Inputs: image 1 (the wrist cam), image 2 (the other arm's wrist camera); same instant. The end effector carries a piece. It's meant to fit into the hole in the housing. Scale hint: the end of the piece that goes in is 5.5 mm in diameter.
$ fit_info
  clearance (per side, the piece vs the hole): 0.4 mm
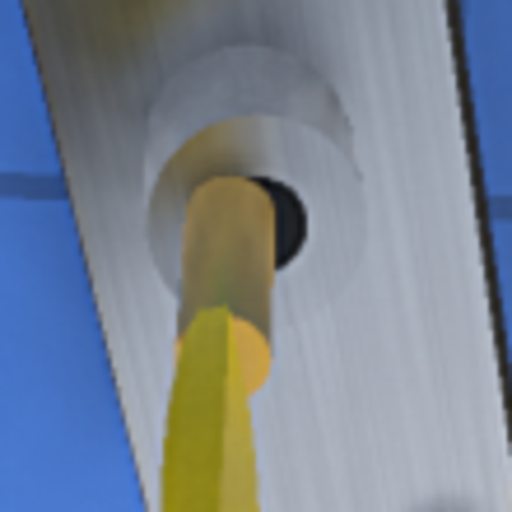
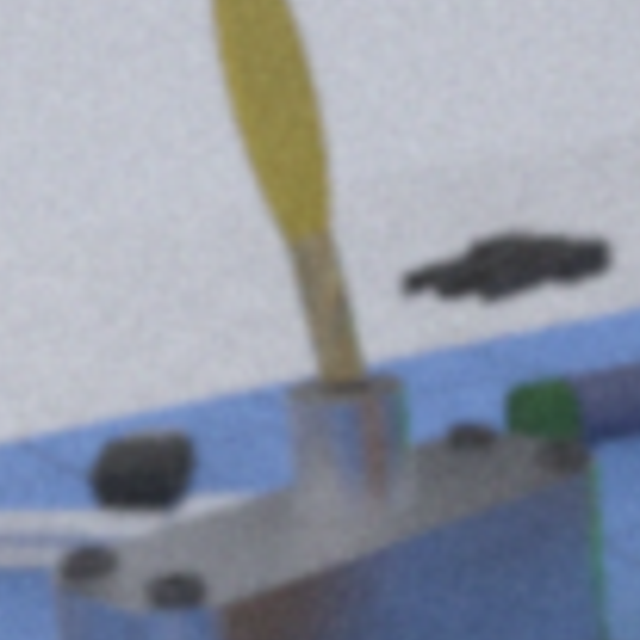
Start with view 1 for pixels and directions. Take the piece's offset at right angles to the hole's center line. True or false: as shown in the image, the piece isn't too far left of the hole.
False

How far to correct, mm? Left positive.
-2 mm

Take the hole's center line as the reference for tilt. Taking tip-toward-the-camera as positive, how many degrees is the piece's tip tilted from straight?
7 degrees

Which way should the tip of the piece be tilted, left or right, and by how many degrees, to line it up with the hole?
Left, 4 degrees

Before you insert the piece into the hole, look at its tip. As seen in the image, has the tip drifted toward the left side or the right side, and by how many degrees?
The right side, 4 degrees

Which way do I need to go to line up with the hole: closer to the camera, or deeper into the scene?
Deeper into the scene.
